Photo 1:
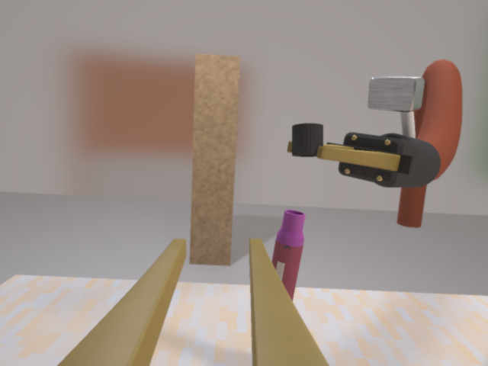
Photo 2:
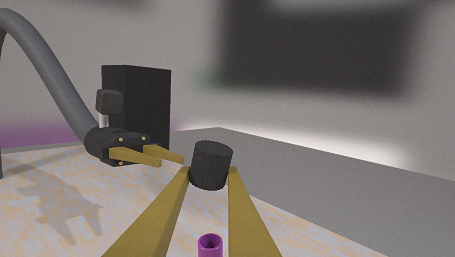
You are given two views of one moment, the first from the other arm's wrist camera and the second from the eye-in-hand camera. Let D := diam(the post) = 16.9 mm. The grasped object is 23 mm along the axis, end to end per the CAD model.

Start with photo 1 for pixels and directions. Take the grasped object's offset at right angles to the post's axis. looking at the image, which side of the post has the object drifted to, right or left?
right
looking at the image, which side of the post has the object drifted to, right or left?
right
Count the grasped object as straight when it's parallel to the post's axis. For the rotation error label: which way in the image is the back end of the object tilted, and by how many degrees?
Left, 10°
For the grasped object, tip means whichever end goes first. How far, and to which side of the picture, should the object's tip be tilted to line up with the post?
10° to the left
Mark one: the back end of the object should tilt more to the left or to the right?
right
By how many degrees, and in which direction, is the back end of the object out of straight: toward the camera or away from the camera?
8°, away from the camera
